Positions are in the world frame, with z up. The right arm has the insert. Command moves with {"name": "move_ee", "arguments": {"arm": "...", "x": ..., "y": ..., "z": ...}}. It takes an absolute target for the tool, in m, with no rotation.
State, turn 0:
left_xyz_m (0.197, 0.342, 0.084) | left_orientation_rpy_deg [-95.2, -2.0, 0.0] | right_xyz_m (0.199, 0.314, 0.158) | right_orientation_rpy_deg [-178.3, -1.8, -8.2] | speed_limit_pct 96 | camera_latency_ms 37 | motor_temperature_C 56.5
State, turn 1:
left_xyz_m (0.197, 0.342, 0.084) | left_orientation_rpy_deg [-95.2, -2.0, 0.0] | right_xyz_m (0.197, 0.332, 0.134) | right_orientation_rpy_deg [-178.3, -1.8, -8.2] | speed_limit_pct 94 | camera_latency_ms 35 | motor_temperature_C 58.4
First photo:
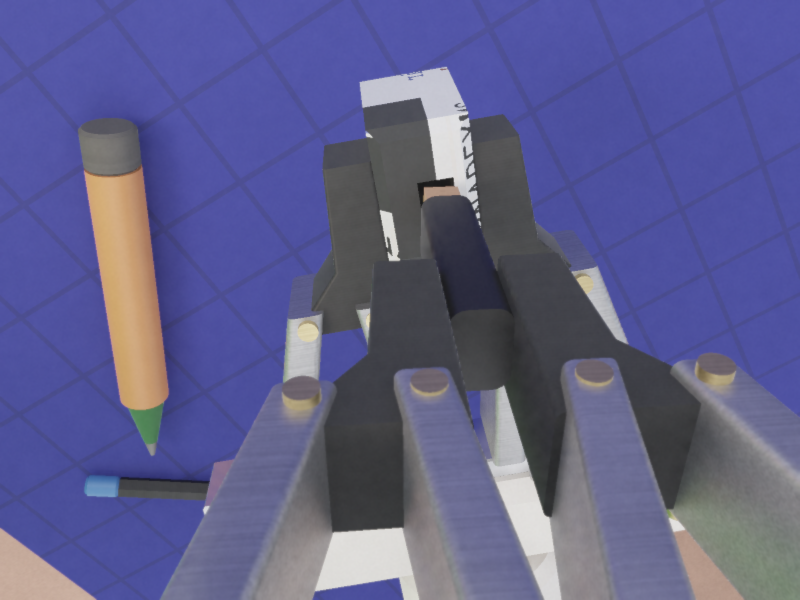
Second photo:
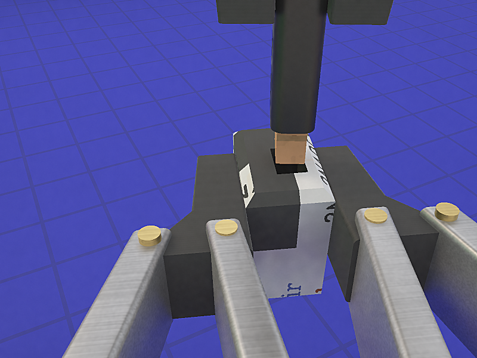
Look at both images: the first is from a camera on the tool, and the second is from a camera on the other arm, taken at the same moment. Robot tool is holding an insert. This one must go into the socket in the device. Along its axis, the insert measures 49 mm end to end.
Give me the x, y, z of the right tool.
(0.197, 0.332, 0.134)
